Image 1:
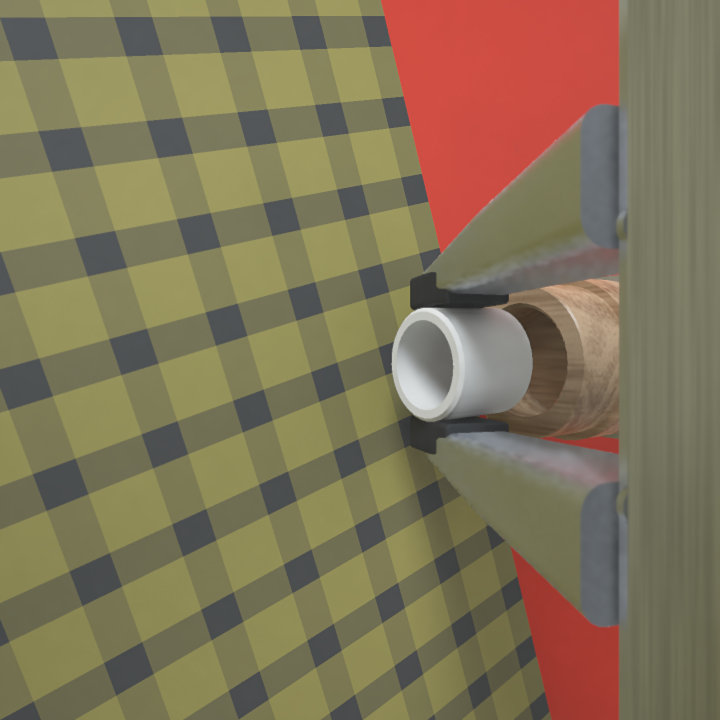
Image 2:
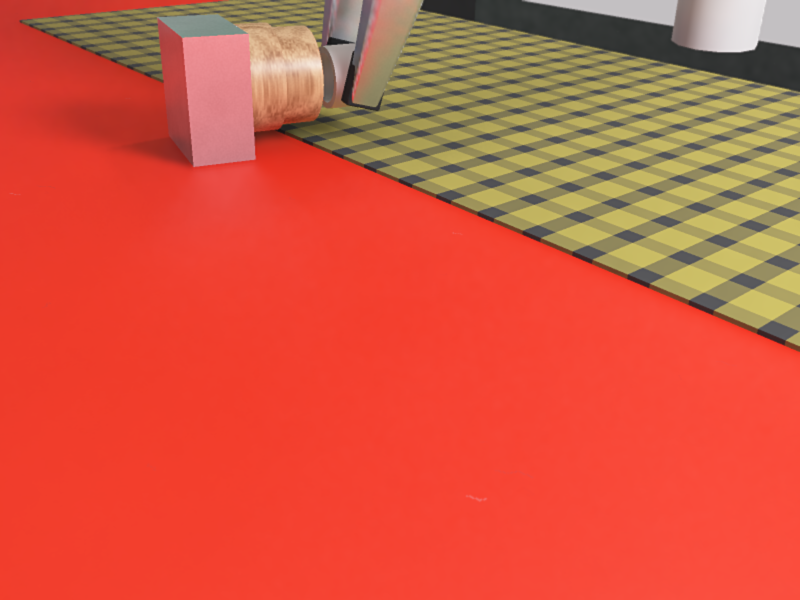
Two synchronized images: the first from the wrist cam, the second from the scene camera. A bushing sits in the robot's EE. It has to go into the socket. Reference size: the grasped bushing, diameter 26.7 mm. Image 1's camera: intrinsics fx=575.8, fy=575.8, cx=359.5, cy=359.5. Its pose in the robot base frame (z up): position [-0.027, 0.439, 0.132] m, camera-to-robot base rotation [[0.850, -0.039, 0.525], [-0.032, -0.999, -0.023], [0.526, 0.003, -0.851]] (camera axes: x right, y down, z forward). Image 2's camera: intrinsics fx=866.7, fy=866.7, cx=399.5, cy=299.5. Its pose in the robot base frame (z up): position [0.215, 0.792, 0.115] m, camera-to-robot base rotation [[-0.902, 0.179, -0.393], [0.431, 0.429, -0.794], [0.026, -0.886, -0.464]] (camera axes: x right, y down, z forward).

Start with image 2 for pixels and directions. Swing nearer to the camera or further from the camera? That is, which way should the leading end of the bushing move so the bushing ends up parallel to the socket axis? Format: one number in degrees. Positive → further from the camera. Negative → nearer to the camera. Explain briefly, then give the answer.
Leading end at (324, 77)
10 mm back along its center line: (345, 75)
If it were straight, that would be at (345, 75)
The difference has a component of 0.1 px further from the camera
At about 0.84 px/mm, that's 0.1 / 0.84 = 0.1 mm
Its back end leans asin(0.1 / 10) = 1° that way, so its leading end points nearer to the camera
Answer: +1

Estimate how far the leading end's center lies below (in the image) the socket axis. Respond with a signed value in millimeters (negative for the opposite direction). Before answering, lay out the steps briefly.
Leading end at (324, 77), socket at (307, 73)
Gap along the axis ≈ 7.7 mm
Pushed straight in, it lands at (308, 79)
Its miss has a component of 5.3 px toward the bottom of the picture
Scale that way ≈ 2.39 px/mm
Offset = 5.3 / 2.39 = 2.2 mm
Answer: +2.2
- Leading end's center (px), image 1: (491, 360)
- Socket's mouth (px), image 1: (519, 361)
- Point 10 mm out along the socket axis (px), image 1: (490, 363)
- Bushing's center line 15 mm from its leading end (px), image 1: (446, 363)
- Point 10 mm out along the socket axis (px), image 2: (328, 72)
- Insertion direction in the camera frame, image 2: [-0.90, 0.18, -0.39]
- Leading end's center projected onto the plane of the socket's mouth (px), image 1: (512, 359)

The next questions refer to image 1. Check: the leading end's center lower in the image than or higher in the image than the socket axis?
Higher
